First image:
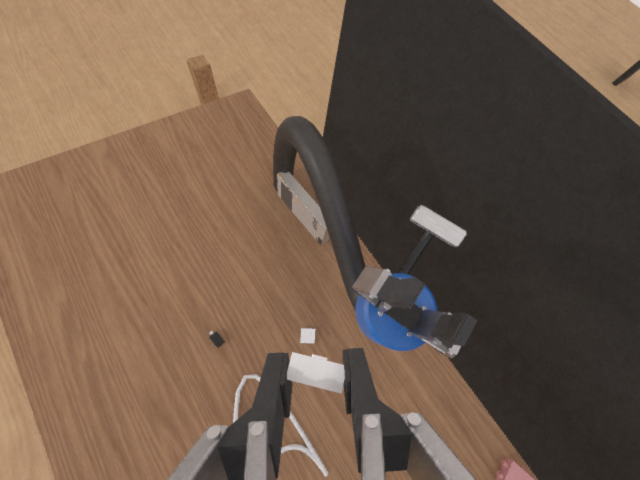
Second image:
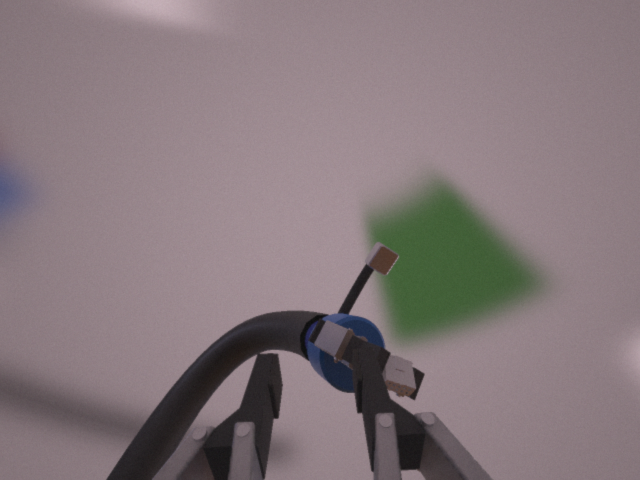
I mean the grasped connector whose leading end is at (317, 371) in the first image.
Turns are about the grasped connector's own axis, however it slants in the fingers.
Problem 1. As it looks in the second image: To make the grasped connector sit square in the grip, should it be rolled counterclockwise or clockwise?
clockwise
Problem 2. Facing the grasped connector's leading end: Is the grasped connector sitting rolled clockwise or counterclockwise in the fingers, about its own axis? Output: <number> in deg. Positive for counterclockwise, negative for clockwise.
+16
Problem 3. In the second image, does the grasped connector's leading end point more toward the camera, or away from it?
toward
